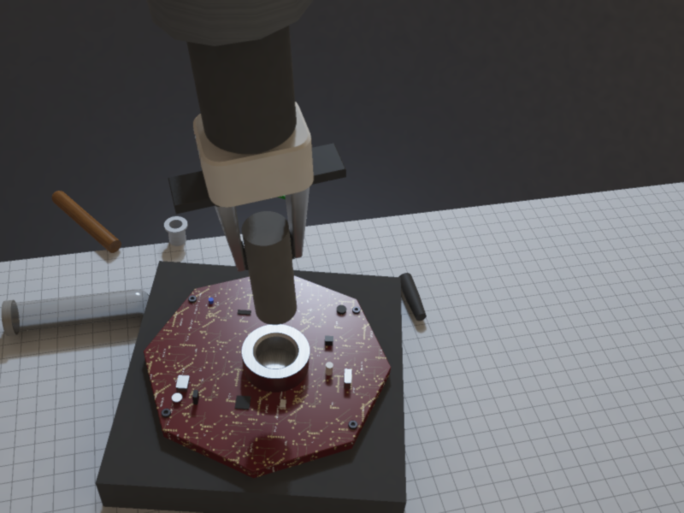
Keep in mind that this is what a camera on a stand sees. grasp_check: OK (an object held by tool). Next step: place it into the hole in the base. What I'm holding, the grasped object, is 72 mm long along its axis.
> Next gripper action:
Swing the object's upper end 5 degrees right and 4 degrees farther from the camera, pivoting on its tip. Then slide it straight in.

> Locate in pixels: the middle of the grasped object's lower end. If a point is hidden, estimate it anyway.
[276, 308]

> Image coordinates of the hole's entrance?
[275, 350]

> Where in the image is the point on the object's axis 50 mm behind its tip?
[268, 254]

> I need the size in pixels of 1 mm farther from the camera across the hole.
1.2

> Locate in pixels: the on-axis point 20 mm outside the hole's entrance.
[275, 330]

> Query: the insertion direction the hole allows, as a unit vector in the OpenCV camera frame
[-0.06, 0.71, 0.70]

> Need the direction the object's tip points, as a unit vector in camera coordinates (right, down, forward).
[0.02, 0.66, 0.75]

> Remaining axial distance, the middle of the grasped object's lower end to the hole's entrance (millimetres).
42.4 mm

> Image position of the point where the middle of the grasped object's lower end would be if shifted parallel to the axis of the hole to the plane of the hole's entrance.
[276, 350]
